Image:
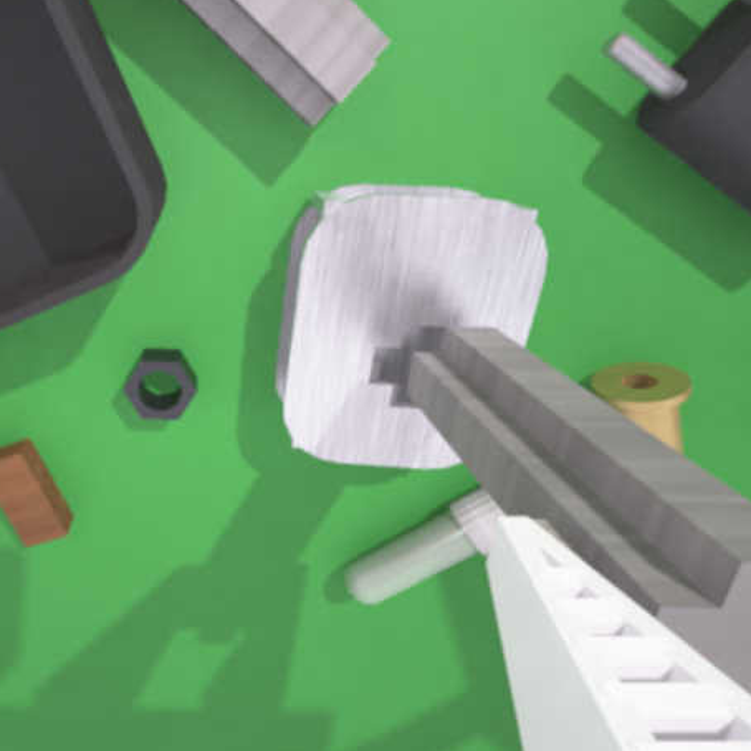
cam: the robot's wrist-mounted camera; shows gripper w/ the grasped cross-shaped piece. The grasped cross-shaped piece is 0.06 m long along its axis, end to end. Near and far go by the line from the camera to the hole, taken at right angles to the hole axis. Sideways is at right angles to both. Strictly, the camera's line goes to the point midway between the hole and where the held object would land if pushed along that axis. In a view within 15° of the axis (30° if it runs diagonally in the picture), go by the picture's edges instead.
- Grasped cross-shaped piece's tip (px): [461, 373]
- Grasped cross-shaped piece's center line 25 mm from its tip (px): [536, 443]
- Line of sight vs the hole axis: 31°
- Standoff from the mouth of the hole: 11.8 mm
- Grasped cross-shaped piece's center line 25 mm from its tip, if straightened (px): [529, 444]
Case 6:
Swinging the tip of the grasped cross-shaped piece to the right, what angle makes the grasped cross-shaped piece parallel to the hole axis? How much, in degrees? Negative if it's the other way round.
2
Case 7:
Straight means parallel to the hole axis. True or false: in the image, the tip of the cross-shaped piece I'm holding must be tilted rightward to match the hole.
True
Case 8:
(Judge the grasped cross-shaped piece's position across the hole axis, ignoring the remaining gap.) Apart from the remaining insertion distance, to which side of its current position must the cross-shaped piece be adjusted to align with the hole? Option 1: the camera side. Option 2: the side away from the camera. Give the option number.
2
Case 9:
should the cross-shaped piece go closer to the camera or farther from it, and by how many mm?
farther from the camera, 0.7 mm
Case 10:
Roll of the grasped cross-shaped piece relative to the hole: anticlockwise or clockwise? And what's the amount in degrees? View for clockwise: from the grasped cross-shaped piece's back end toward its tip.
Anticlockwise, 2°
